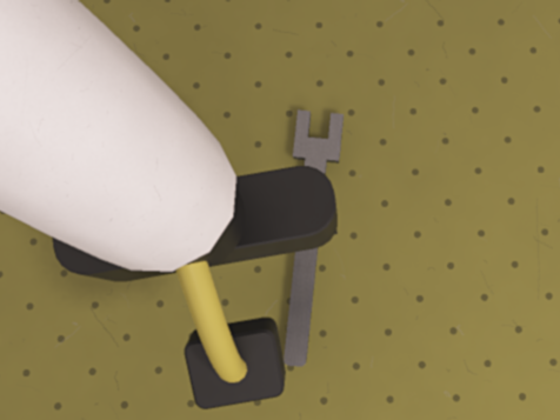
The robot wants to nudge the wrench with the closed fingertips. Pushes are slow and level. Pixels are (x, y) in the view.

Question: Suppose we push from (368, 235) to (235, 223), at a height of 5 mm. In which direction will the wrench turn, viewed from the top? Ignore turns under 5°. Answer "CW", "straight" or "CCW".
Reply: CW
